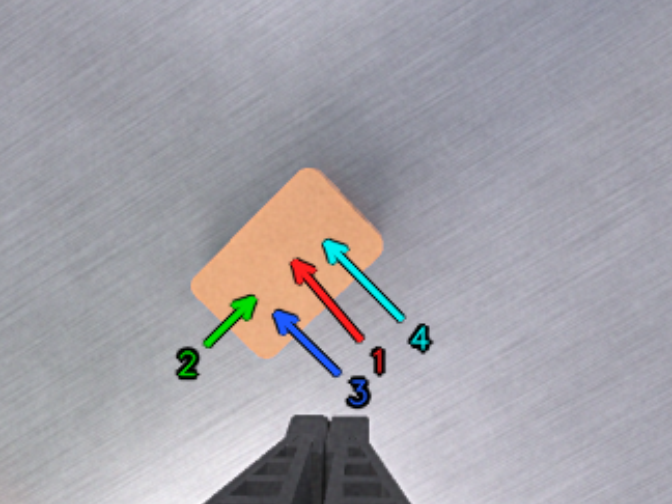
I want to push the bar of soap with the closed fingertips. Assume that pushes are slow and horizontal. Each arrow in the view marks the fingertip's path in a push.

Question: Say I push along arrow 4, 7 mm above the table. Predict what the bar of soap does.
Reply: It slides, and turns counterclockwise by about 30° (seen from above).
